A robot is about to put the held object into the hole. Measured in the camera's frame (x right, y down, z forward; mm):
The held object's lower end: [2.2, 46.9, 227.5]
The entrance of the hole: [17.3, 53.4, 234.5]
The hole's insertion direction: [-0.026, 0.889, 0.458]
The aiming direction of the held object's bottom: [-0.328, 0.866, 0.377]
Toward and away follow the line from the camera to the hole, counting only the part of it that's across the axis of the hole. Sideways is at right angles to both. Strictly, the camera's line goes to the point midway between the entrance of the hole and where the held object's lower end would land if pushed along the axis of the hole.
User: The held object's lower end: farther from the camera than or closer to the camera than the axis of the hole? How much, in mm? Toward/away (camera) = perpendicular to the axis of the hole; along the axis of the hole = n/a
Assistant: Closer, 4.5 mm
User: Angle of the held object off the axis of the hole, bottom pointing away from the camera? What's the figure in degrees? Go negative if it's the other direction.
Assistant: -5.1
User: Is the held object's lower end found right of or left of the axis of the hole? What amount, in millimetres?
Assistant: Left, 15.1 mm
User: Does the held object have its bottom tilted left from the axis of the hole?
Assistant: Yes
